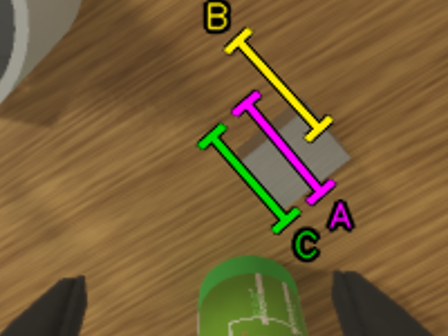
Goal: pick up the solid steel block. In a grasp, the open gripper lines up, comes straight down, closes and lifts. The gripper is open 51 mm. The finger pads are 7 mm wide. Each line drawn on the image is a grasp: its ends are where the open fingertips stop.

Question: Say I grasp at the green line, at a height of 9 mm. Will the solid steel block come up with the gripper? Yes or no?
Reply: No
